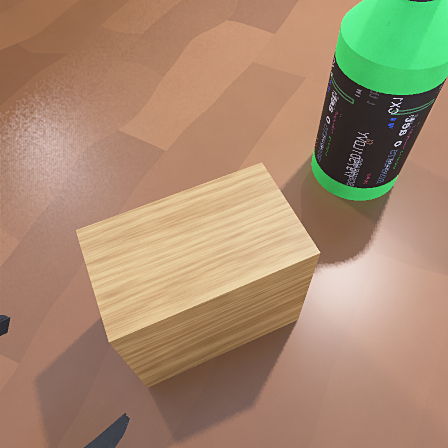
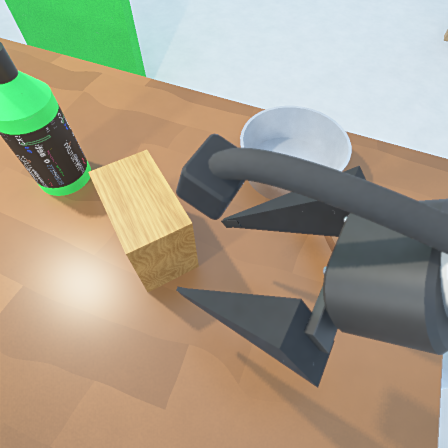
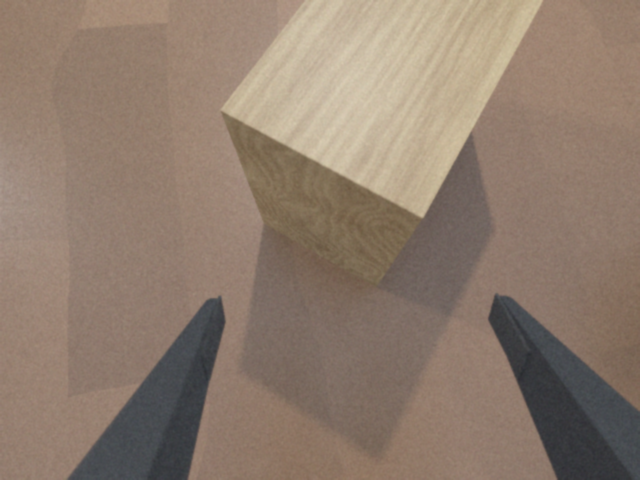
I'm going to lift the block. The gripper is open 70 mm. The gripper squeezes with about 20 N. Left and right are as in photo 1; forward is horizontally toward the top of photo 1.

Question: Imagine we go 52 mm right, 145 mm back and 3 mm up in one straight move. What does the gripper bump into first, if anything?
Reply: Nothing
